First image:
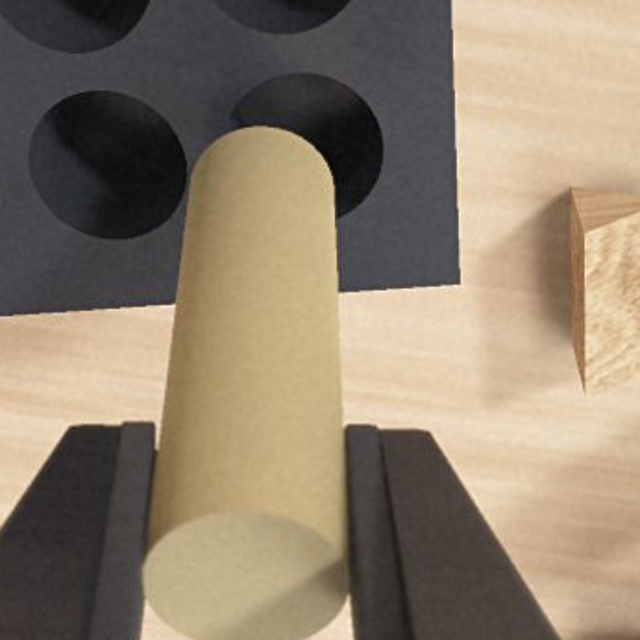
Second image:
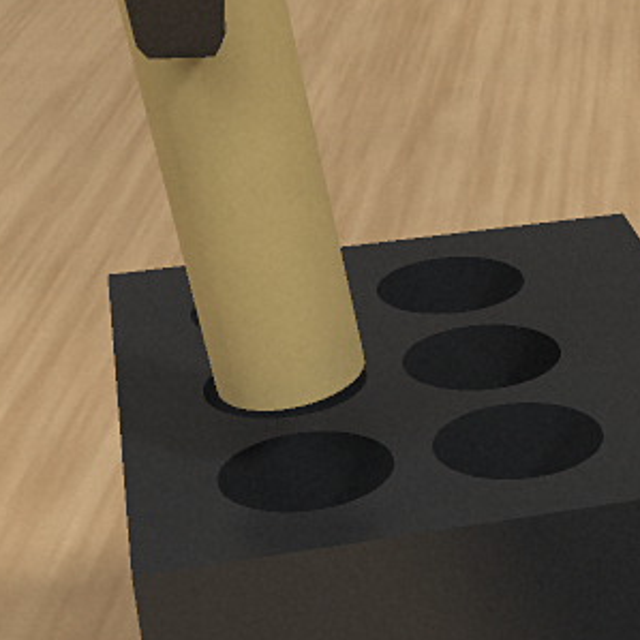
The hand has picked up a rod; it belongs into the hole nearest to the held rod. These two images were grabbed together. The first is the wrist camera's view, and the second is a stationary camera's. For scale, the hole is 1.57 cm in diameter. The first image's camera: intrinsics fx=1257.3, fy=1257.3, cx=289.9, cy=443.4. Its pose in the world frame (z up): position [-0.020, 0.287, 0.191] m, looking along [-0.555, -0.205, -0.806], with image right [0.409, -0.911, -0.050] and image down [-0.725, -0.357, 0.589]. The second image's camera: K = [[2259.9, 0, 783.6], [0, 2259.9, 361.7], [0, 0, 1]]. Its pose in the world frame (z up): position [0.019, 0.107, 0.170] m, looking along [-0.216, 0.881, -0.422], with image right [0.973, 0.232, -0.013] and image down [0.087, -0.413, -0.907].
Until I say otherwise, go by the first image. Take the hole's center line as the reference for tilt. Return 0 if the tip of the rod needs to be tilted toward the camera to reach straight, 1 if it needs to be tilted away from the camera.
1

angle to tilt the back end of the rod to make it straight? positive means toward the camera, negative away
+5.4°

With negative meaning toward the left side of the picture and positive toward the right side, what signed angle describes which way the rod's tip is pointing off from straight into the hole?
-3.3°

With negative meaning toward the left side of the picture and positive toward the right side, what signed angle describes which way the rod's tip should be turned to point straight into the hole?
+3.3°

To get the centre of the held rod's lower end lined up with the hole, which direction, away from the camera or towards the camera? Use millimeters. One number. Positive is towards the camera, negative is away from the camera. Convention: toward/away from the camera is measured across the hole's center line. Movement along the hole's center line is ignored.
1.0

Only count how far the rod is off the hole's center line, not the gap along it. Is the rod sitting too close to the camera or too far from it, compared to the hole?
Too far
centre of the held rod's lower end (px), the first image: x=261, y=192
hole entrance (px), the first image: x=302, y=152
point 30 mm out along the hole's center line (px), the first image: x=286, y=308
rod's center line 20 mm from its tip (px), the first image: x=256, y=322
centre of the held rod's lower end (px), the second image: x=291, y=373
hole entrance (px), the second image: x=306, y=470
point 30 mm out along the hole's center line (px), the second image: x=269, y=153
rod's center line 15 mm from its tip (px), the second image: x=255, y=222
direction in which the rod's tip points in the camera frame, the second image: [0.10, 0.87, 0.48]
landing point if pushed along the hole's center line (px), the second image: x=300, y=453
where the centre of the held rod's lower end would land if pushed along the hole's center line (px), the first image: x=267, y=156
